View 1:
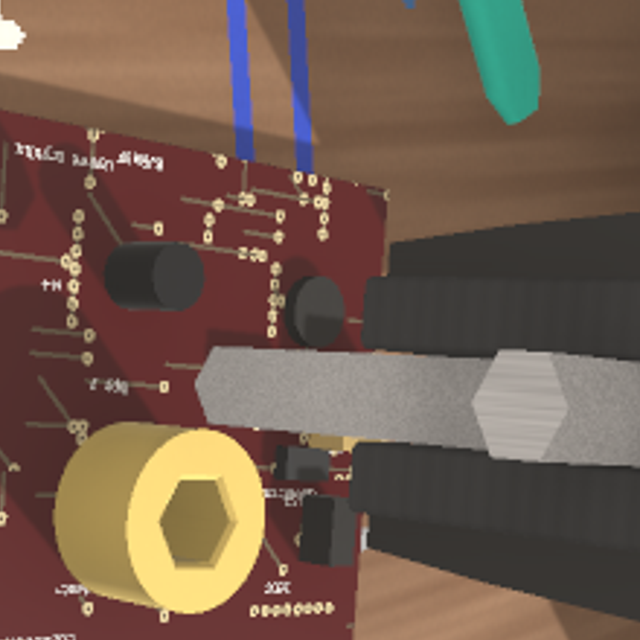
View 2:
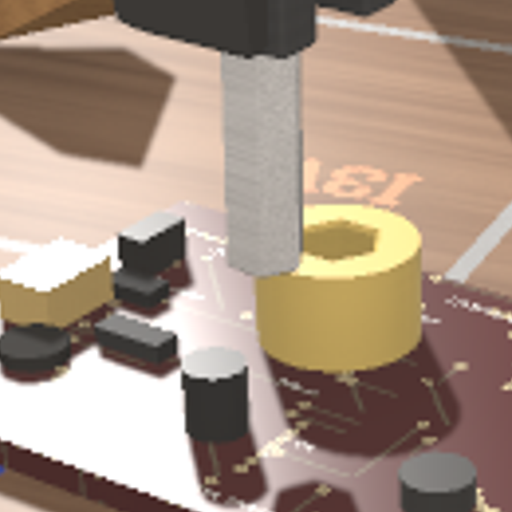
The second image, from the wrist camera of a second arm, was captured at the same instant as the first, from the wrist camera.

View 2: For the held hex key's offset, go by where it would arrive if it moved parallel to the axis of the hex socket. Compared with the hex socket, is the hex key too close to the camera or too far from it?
Too close
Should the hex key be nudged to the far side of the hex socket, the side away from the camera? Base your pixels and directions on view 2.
Yes
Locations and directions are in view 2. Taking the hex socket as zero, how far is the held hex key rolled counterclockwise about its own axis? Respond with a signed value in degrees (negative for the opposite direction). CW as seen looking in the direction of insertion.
0
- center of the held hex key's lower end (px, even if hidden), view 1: x=224, y=386
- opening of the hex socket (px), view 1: x=198, y=521
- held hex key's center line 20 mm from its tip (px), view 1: x=388, y=397
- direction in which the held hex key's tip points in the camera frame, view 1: [-0.68, -0.09, 0.73]
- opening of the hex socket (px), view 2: x=336, y=239
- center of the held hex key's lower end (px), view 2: x=265, y=261
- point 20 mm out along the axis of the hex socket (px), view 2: x=330, y=46
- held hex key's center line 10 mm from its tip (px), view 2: x=263, y=164
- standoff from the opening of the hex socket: 2.8 mm
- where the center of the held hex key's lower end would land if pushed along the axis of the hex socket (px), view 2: x=267, y=288
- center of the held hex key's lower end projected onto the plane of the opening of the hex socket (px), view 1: x=203, y=384
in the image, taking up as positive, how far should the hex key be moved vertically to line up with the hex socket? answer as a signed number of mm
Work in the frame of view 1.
-12.2 mm
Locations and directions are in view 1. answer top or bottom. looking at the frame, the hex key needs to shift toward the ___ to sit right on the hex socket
bottom
